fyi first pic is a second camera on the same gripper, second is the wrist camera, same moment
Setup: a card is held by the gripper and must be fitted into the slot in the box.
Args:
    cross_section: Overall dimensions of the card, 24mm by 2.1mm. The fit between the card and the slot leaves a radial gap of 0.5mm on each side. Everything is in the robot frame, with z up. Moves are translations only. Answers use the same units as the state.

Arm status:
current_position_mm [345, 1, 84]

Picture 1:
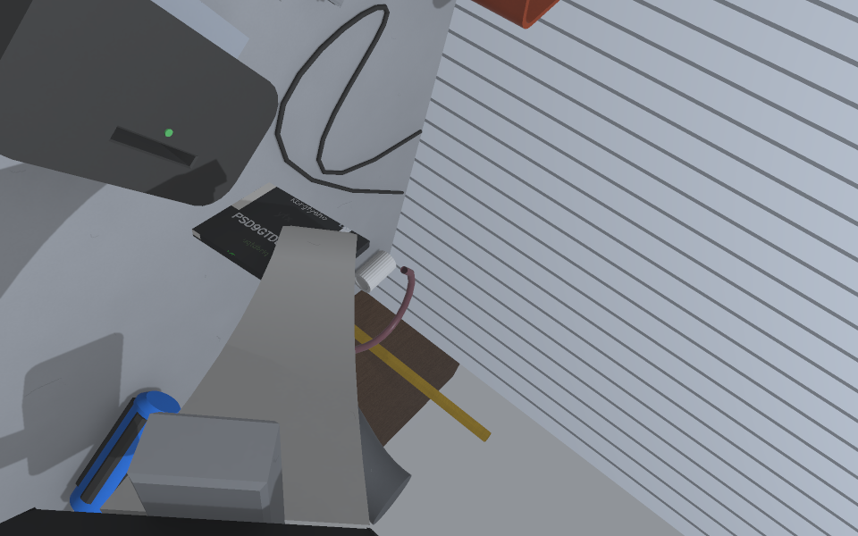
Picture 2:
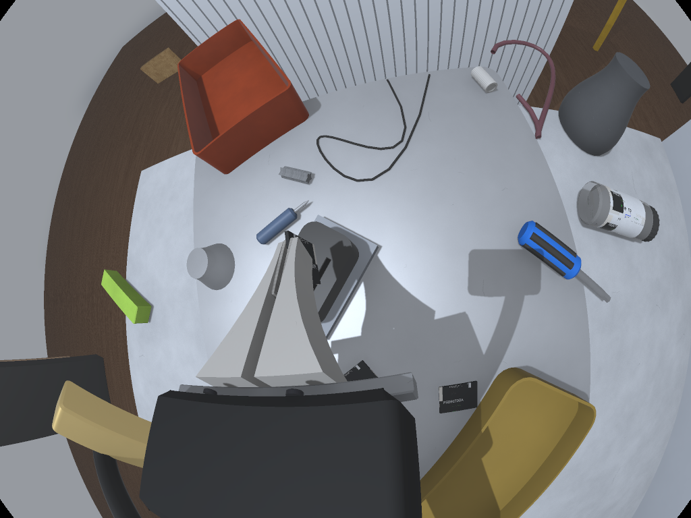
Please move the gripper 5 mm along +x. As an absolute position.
[350, 1, 84]

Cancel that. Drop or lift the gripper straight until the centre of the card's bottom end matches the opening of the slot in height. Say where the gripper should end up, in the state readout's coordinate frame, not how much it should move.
[345, 1, 63]
